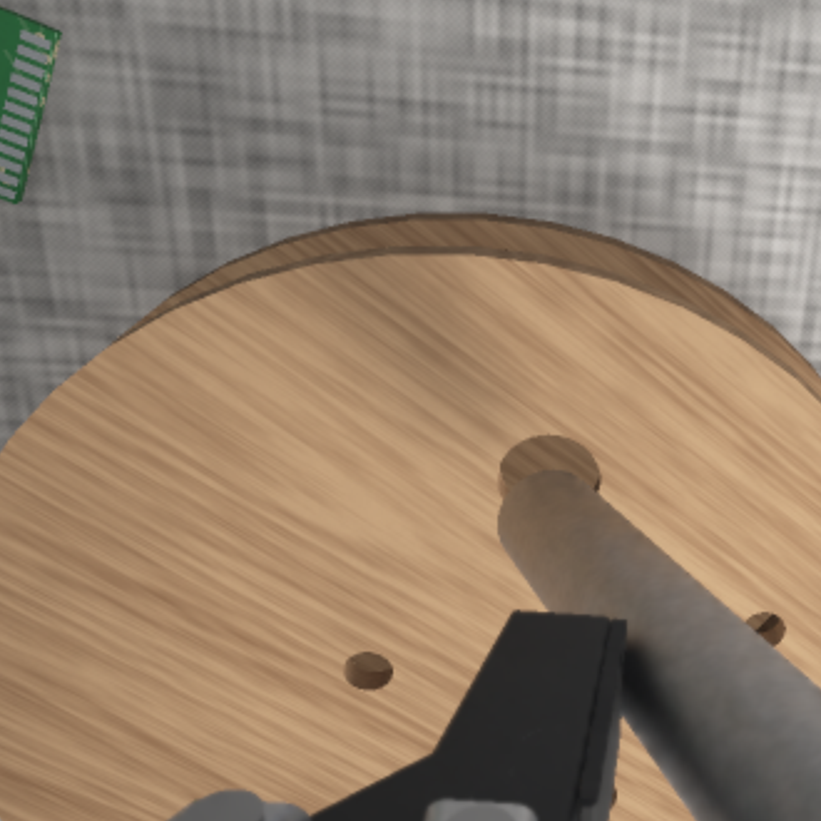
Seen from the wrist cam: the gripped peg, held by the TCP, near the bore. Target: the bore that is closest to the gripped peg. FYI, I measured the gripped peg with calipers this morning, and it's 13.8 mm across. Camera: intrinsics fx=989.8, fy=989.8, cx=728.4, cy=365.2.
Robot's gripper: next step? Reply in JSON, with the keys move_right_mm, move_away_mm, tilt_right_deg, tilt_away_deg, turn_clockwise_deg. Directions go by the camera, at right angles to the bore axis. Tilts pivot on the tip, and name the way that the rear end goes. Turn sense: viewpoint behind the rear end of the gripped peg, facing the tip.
{"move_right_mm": 0.1, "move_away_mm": 0.0, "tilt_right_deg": -17, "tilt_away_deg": 15, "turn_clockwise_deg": 0}
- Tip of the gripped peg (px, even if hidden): (545, 515)
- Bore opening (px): (549, 480)
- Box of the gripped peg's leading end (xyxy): [506, 478, 582, 552]
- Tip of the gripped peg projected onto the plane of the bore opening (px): (548, 480)
